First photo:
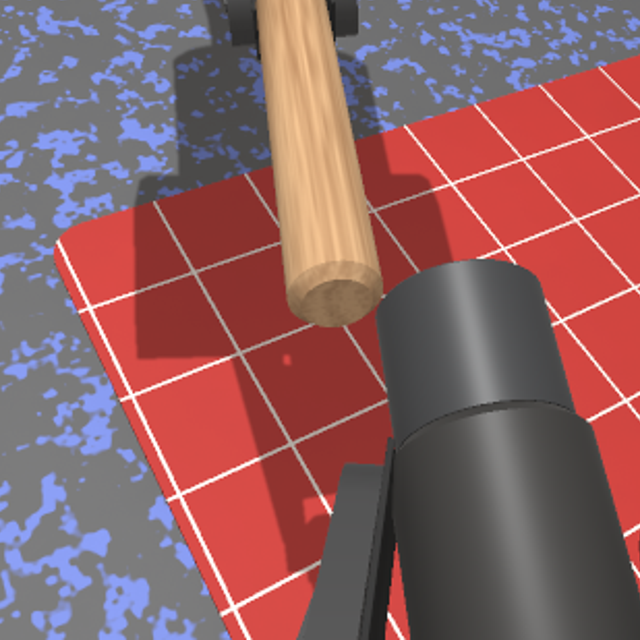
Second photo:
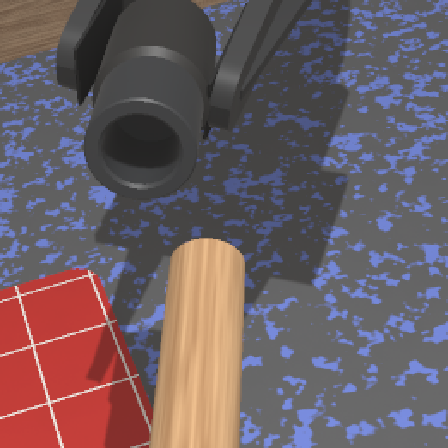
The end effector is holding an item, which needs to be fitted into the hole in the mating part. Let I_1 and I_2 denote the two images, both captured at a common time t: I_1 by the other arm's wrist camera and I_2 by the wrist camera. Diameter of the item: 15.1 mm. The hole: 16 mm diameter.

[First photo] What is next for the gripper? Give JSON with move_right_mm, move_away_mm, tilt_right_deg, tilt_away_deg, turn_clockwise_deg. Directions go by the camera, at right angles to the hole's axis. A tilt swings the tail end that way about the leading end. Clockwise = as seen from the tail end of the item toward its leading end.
{"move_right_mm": 17.4, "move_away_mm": -14.3, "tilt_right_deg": 2, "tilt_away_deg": -10, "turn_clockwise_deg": 0}
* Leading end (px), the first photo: x=337, y=303
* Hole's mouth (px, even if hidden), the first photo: x=458, y=304
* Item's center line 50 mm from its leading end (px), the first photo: x=306, y=104
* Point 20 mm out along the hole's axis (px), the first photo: x=434, y=189
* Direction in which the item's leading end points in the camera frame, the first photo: [0.18, 0.64, -0.75]
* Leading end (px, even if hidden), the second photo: x=207, y=257
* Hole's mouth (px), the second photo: x=139, y=152
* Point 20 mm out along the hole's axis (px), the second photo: x=127, y=205
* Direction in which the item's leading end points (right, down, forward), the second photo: [0.12, -0.77, 0.63]
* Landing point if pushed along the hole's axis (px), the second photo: x=210, y=224
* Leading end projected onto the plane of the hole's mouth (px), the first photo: x=346, y=373
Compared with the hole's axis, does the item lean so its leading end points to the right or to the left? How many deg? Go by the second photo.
Left, 1°
